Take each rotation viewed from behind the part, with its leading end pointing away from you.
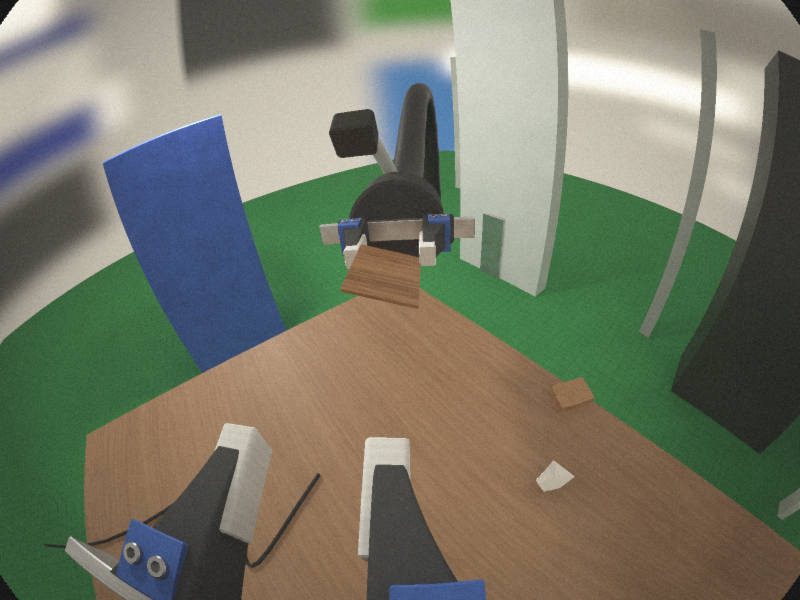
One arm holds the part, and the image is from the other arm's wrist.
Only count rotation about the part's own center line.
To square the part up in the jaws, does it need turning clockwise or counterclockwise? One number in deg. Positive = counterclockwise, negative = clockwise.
-17
